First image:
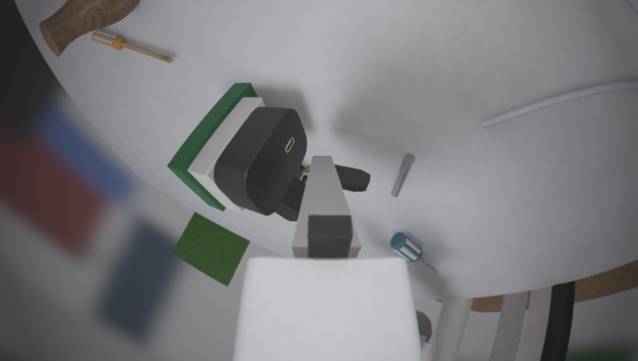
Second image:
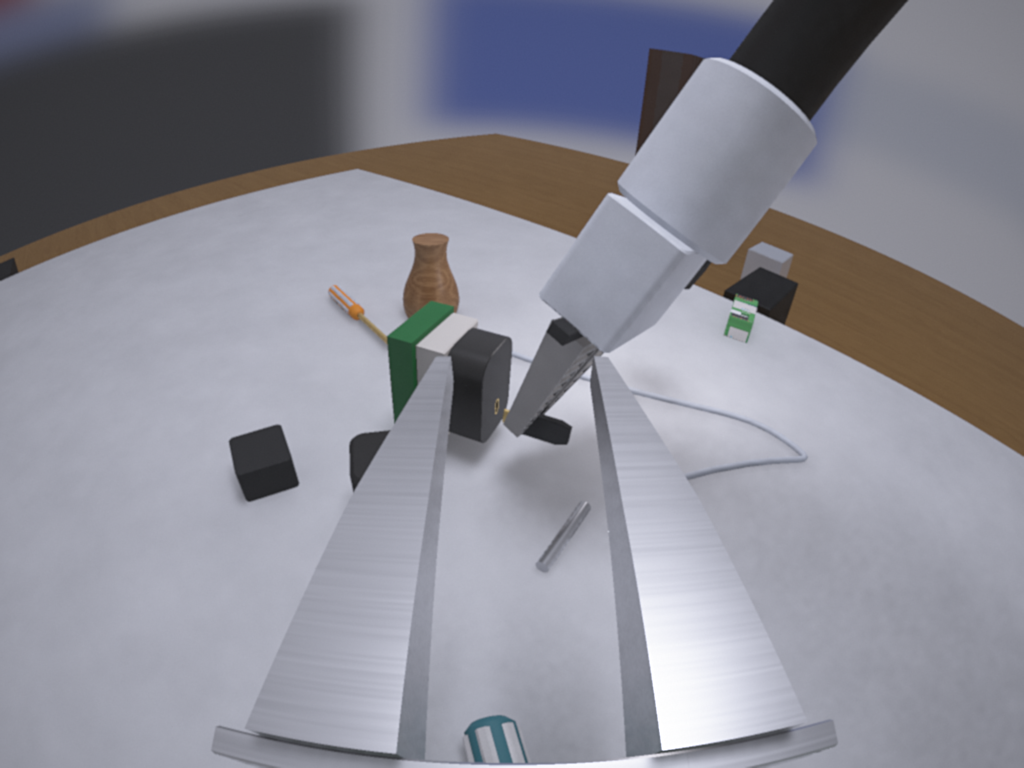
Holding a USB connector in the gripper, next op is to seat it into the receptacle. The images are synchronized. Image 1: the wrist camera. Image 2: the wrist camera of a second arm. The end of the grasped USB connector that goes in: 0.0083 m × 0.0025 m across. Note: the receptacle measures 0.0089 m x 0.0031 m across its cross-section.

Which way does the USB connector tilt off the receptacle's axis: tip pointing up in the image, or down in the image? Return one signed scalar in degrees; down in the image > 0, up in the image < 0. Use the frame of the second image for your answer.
0
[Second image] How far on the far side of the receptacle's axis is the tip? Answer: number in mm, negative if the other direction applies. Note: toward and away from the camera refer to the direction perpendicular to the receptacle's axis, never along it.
-14
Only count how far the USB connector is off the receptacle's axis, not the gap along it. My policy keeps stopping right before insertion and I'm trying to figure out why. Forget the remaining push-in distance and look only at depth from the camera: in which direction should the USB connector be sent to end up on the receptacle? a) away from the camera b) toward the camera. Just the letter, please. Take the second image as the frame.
a
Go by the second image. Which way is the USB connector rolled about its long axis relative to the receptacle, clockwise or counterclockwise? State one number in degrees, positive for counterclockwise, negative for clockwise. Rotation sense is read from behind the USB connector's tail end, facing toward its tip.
-16
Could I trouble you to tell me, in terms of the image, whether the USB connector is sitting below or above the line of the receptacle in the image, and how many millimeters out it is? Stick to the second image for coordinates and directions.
Below, 4 mm
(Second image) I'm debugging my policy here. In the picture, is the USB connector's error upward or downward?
Downward
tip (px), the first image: (305, 169)
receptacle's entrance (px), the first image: (289, 144)
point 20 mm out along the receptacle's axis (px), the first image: (320, 149)
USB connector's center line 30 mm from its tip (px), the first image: (352, 179)
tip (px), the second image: (503, 415)
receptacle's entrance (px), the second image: (496, 406)
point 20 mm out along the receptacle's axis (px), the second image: (528, 416)
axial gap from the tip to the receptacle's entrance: 10 mm
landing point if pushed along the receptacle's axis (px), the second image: (487, 410)
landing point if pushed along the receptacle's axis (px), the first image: (291, 166)
